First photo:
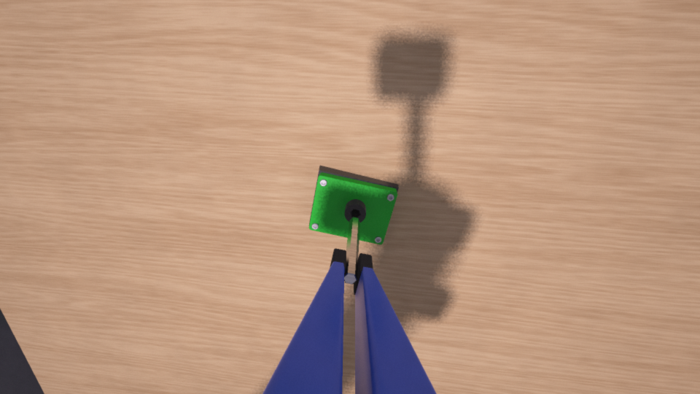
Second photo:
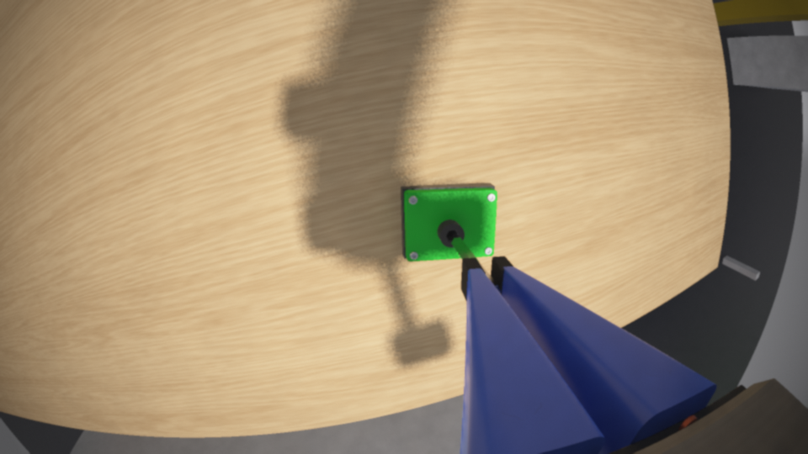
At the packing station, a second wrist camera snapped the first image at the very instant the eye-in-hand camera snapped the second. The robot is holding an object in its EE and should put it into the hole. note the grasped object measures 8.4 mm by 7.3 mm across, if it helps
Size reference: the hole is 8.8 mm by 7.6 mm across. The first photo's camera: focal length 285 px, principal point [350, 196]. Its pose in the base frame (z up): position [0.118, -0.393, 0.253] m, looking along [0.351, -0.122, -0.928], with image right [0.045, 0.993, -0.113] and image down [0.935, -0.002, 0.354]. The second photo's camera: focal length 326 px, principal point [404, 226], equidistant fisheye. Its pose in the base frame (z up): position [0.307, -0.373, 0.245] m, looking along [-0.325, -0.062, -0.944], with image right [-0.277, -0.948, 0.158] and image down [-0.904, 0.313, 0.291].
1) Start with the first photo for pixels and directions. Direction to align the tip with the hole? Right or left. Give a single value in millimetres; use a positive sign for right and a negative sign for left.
0.0
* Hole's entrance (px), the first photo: [355, 214]
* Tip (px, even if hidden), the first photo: [354, 221]
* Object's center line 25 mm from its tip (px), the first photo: [353, 237]
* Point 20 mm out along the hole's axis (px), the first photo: [354, 224]
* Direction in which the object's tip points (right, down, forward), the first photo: [0.05, -0.37, 0.93]
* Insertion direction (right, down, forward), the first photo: [0.04, -0.37, 0.93]
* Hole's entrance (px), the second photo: [452, 235]
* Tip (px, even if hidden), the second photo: [457, 242]
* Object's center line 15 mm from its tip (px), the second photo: [462, 250]
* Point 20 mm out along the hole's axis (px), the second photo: [459, 245]
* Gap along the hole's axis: 13.9 mm
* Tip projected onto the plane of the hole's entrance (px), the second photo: [452, 236]
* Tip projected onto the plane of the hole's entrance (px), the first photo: [355, 213]
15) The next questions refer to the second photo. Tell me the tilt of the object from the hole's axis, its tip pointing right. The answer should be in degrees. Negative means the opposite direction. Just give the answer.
0
